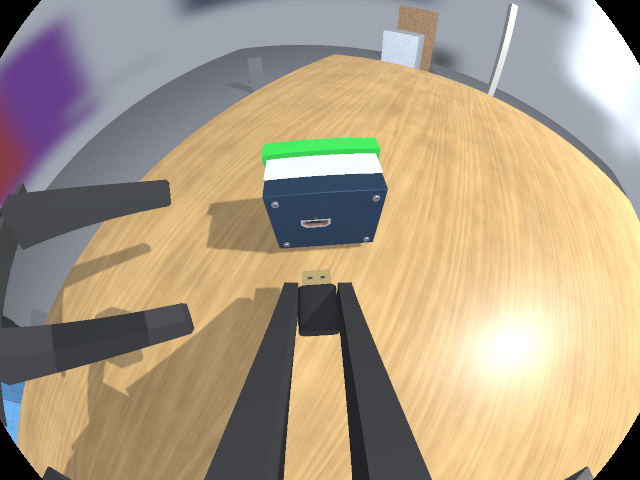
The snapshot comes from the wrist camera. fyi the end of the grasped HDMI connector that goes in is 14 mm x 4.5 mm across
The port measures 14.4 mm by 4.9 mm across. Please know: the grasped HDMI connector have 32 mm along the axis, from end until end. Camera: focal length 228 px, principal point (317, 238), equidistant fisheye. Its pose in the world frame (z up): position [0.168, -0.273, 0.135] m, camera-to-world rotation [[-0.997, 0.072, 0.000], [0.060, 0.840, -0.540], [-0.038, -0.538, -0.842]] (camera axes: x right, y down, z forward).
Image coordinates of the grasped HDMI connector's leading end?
(316, 272)

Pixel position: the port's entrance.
(315, 223)

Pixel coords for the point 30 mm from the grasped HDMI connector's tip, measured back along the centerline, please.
(319, 329)

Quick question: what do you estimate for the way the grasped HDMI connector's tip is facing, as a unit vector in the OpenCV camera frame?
[-0.05, -0.77, 0.63]

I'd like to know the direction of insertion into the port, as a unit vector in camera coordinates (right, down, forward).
[-0.06, -0.84, 0.54]

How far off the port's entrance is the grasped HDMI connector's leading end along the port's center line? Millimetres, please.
29 mm

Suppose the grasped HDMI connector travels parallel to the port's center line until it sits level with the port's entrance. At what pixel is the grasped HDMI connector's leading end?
(313, 225)

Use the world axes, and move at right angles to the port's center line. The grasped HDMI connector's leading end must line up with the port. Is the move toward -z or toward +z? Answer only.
+z

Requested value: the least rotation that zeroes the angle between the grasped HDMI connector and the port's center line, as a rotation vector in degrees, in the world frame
[-7, 0, 1]

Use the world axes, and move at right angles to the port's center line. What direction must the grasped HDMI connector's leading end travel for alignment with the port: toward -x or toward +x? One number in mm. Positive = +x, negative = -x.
-1

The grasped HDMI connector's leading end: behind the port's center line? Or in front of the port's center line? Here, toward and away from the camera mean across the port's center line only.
behind

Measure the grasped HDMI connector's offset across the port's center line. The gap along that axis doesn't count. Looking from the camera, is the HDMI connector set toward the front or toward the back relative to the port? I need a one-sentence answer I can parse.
It is set toward the back.

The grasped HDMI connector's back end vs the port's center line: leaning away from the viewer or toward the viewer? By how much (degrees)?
toward, 7°

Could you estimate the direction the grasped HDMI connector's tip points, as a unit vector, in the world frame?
[-0.01, -0.99, -0.12]

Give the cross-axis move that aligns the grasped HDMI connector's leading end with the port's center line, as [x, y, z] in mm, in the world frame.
[-1.5, 0.0, 1.9]

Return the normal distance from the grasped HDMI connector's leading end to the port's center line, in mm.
2 mm
